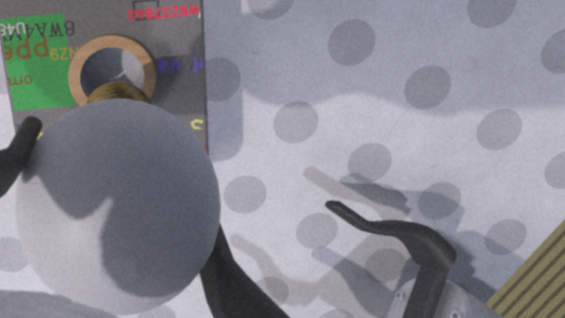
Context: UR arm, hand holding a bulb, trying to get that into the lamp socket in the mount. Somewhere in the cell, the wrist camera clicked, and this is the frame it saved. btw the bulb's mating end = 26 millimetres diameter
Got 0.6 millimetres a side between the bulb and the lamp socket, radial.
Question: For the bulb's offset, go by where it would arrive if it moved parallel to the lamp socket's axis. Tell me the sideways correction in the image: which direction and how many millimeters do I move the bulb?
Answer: Left, 3.0 mm
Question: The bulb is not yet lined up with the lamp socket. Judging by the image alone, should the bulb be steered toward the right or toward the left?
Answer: Toward the left
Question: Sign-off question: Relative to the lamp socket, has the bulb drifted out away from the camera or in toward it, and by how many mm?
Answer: Out away from the camera, 6.0 mm
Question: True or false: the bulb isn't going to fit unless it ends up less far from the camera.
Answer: True
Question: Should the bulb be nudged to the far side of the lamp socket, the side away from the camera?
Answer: No
